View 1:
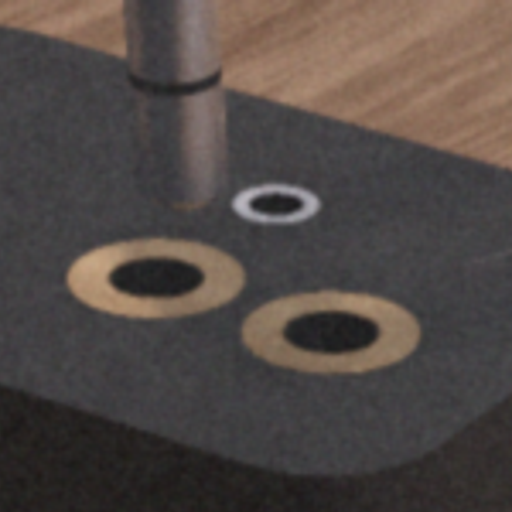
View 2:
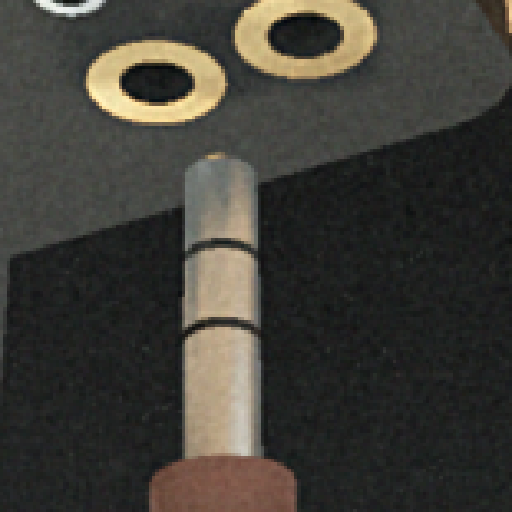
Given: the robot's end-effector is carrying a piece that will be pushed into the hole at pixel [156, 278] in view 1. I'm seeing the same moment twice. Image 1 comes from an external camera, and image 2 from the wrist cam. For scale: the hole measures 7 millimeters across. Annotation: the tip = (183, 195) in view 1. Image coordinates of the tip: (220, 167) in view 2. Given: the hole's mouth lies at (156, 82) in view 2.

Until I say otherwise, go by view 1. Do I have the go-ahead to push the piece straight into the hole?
Not yet. Move the piece 2.1 mm left and 5.4 mm to the far side. Then slide it straight in.
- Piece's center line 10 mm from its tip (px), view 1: (174, 63)
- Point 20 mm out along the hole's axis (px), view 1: (146, 17)
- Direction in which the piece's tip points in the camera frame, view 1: [-0.04, 0.82, 0.57]
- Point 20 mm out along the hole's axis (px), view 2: (152, 272)
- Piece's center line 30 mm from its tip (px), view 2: (223, 483)
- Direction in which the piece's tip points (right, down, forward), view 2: [-0.06, -0.85, 0.53]
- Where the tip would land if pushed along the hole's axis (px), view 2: (220, 85)
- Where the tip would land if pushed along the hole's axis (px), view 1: (187, 311)

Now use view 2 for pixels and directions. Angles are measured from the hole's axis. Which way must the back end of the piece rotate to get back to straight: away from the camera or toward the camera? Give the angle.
Toward the camera, 2°
